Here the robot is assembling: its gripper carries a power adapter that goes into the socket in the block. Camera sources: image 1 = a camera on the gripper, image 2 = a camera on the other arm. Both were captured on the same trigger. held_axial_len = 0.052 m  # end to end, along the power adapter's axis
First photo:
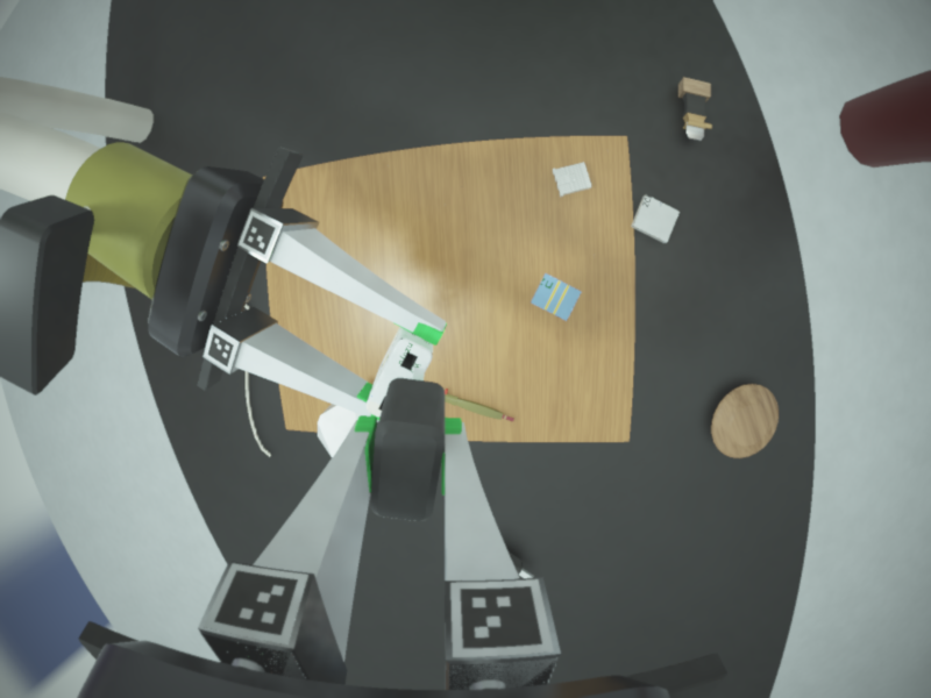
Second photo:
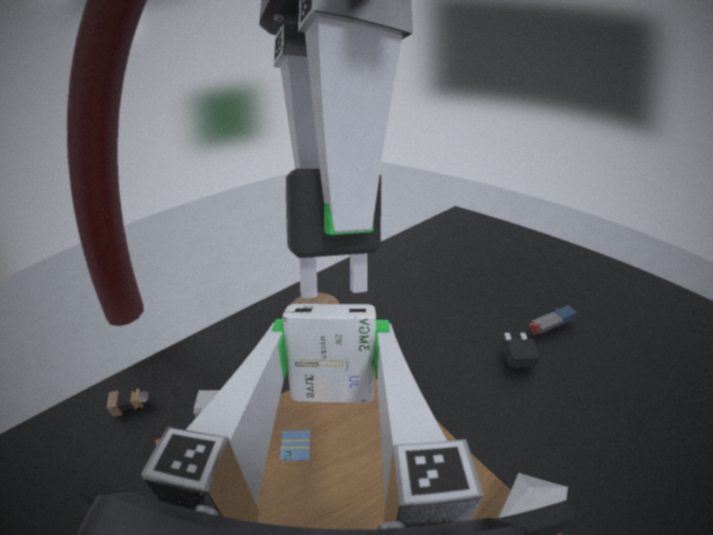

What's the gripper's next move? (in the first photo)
Roll the power adapter 19° clockwise, as seen from its rear end. Move the power adapter 8.3 mm to the left and 3.5 mm nearer to the camera. Then guide it straight in.
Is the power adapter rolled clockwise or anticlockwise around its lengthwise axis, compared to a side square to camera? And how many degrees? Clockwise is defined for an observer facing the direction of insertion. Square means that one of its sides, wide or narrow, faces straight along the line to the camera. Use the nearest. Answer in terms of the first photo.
0°
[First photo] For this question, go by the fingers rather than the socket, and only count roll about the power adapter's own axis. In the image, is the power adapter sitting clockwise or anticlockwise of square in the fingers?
clockwise
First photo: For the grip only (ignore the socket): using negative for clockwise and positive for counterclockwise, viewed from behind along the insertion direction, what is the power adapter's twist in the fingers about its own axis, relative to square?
-8°
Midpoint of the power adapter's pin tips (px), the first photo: [415, 399]
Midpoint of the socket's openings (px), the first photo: [397, 383]
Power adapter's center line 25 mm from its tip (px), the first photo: [410, 432]
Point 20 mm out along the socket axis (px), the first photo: [391, 407]
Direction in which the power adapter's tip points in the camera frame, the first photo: [-0.04, -0.35, 0.94]
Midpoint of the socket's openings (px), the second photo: [330, 310]
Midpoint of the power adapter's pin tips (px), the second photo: [334, 294]
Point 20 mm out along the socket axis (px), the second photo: [329, 262]
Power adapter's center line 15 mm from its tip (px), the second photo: [333, 259]
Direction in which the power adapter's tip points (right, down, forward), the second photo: [0.00, 0.97, 0.24]
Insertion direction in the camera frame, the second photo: [0.00, 0.97, 0.24]
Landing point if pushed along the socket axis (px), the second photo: [334, 302]
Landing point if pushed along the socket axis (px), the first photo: [415, 395]
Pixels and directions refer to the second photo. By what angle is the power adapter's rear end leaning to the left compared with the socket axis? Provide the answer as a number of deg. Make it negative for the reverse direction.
0
